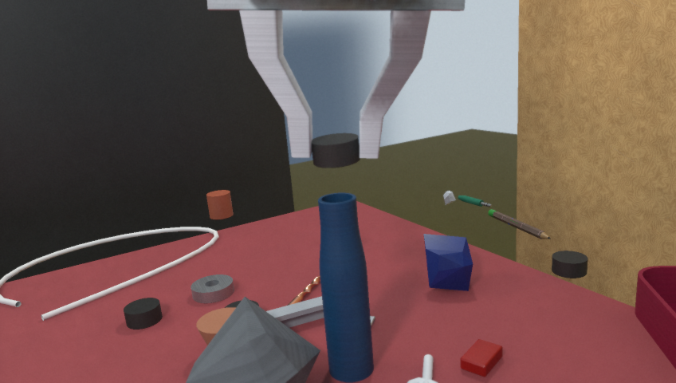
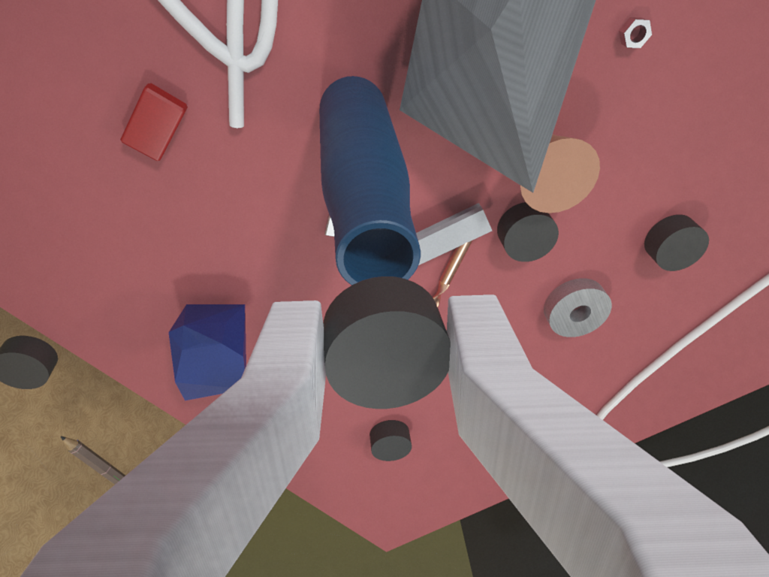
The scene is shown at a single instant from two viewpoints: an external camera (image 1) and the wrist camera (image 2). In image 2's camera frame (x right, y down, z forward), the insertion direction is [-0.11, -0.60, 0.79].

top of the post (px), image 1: (337, 197)
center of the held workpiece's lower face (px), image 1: (336, 161)
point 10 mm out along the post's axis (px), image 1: (335, 180)
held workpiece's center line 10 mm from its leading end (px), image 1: (334, 143)
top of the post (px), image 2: (378, 258)
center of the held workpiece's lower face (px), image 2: (381, 325)
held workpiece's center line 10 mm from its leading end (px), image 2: (387, 355)
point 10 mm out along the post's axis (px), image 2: (382, 283)
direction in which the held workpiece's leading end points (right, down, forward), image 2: [-0.13, -0.55, 0.82]
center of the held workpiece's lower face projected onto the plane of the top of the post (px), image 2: (373, 273)
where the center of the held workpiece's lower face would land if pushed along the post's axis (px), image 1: (339, 195)
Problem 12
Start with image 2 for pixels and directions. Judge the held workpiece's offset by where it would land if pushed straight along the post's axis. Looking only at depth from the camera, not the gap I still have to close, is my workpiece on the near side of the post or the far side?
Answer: It's on the far side.
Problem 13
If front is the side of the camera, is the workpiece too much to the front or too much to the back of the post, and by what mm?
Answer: Too much to the back, 4.2 mm.
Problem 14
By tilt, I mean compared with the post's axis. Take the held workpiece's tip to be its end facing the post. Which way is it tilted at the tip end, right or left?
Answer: left
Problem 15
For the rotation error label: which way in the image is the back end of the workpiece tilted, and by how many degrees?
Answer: Right, 2°
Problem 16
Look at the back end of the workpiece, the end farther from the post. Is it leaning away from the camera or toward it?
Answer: Toward it
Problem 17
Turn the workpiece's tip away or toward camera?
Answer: toward
